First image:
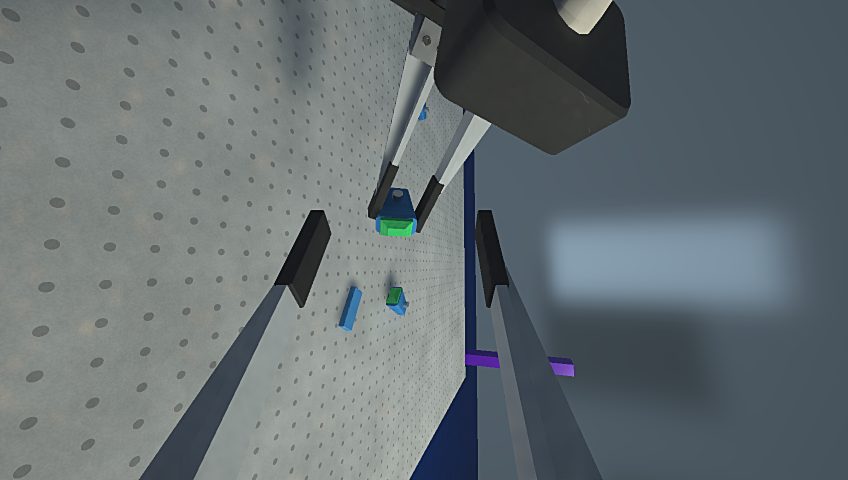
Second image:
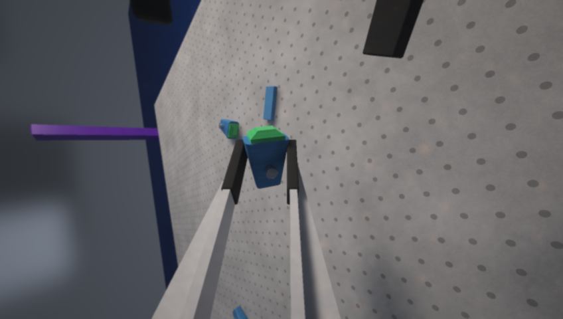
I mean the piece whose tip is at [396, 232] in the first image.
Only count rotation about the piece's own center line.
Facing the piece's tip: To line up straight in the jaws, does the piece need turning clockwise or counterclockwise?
clockwise
